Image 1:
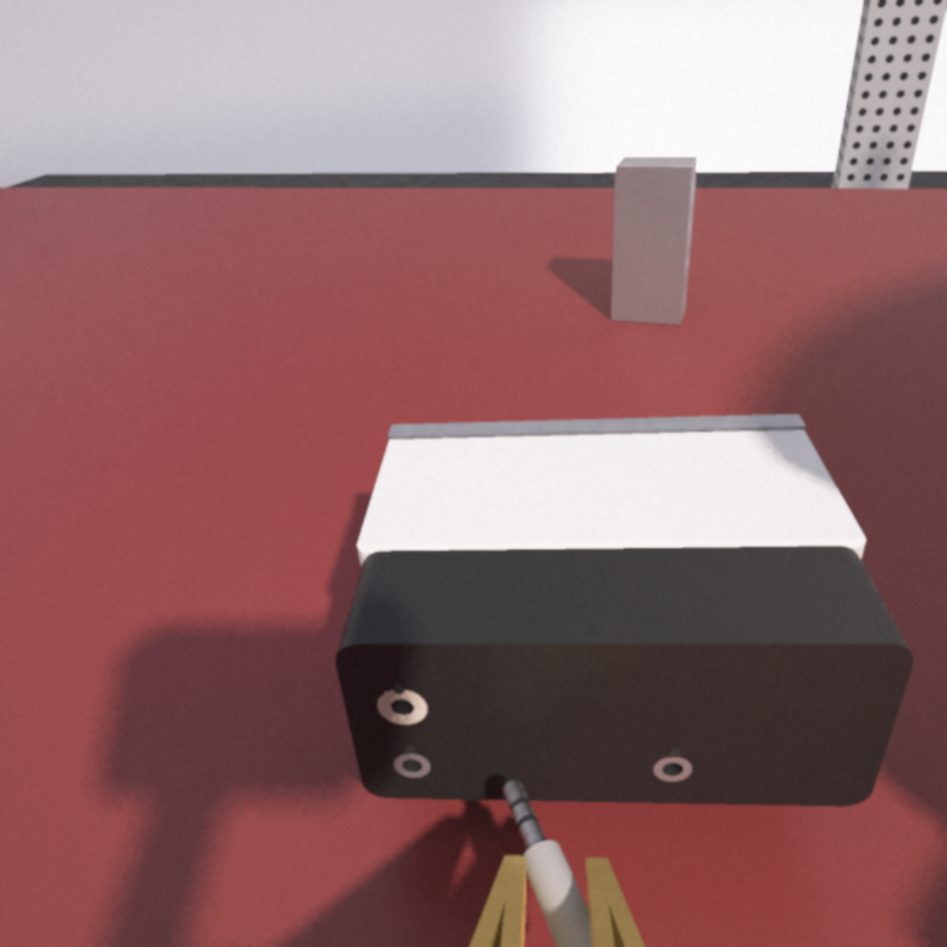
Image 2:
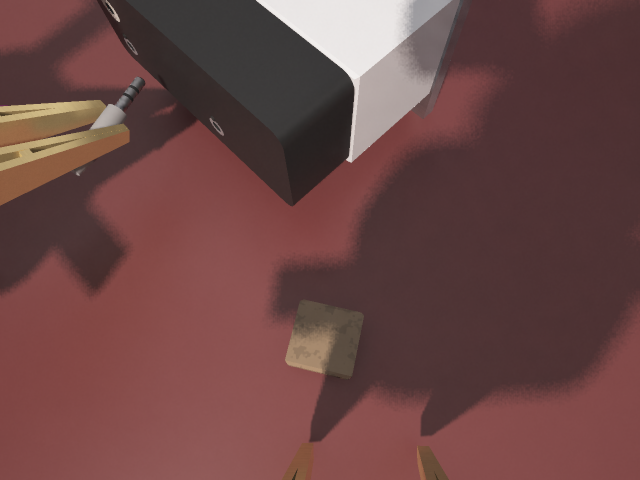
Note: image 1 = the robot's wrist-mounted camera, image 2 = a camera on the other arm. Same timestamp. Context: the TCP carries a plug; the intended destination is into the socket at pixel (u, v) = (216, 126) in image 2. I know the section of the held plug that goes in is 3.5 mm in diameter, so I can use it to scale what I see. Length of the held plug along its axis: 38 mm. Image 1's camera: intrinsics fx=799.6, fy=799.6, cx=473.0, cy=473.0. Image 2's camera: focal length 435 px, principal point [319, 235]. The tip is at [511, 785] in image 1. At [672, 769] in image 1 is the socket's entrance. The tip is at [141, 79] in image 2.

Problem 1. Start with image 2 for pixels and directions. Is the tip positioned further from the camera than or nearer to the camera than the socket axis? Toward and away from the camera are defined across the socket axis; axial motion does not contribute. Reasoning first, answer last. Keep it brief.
Image 2: tip at [141, 79], socket at [216, 126]
Image 1: tip at [511, 785], socket at [672, 769]
Let g be the gap along the axis, d the offset away from image 2's camera, and s the offset downward in image 2
s ≈ -25.0 mm
In image 2 it looks 9.8 mm out along the axis: 0.98 g + 0.22 d + 0.02 s = 9.8
In image 1 it looks -27.8 mm across the axis (right is positive): -0.76 d + 0.65 s = -27.8
Solving: g = 7.1 mm, d = 15.2 mm
So: further
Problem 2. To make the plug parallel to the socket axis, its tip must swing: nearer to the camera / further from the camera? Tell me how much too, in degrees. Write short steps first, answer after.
If it were straight, the plug would be seen about 81° from end-on
It's seen about 65° from end-on
Its back end leans 81 - 65 = 16° nearer to the camera, so its tip points further from the camera
So: 16° nearer
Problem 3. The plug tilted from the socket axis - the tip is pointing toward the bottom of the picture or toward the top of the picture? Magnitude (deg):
15° up
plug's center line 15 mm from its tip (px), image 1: [543, 860]
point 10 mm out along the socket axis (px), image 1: [680, 818]
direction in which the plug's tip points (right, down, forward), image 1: [-0.30, -0.47, 0.83]
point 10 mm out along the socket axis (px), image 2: [192, 145]
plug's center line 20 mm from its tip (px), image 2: [107, 125]
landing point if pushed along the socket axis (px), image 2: [158, 67]
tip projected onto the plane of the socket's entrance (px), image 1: [512, 751]
